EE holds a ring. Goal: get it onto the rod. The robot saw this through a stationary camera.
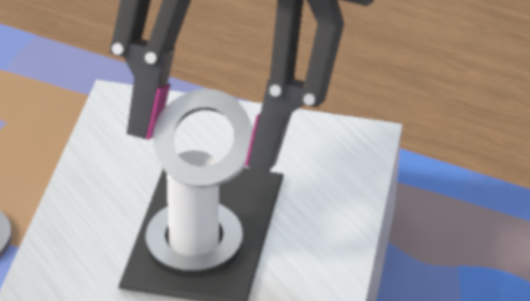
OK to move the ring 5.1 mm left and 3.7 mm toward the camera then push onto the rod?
Not yet. Tilt the ring's back end 7.0° right and 30.4° away from the camera, pivoting on its leading end. Then make that move, and push it straight on.
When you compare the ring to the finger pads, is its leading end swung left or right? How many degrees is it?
0.0°
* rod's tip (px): [193, 167]
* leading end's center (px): [204, 140]
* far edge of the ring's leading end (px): [200, 93]
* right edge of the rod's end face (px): [218, 166]
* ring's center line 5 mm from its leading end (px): [203, 136]
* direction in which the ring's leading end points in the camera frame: [0.02, 0.39, 0.92]
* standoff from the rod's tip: 12.6 mm
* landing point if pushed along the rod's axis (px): [204, 161]
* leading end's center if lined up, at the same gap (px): [192, 146]
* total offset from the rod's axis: 6.3 mm
